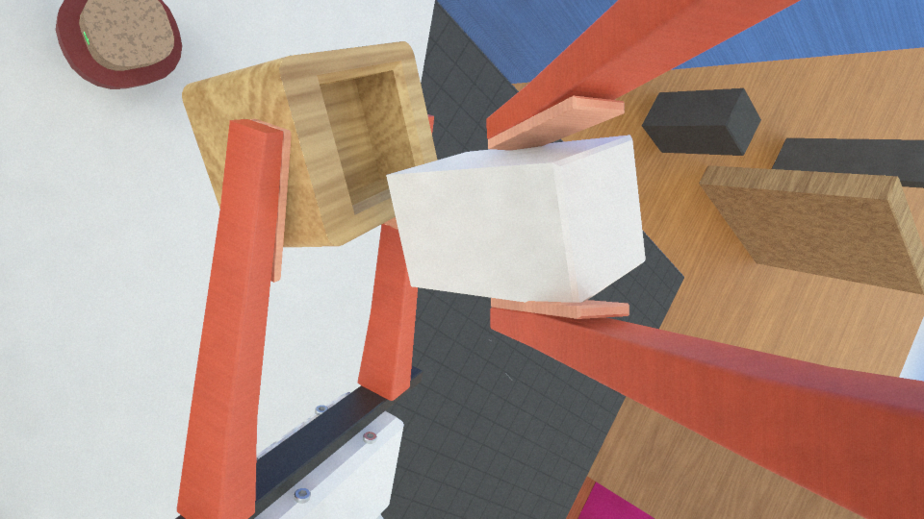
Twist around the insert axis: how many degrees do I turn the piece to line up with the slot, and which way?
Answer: 3°, counterclockwise

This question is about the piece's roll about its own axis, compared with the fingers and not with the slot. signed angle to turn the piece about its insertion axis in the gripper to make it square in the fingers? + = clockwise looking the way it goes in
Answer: +18°

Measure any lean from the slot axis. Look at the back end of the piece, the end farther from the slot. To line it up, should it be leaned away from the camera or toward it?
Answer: Away

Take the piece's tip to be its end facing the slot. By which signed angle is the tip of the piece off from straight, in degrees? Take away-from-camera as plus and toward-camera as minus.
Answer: +13°

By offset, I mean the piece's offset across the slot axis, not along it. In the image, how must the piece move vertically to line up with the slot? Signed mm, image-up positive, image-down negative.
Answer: +22.8 mm

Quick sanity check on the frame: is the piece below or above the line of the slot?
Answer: Below

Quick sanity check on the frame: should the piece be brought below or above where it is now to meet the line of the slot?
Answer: Above

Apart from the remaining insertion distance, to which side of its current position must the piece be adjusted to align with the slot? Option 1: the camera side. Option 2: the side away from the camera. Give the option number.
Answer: 1
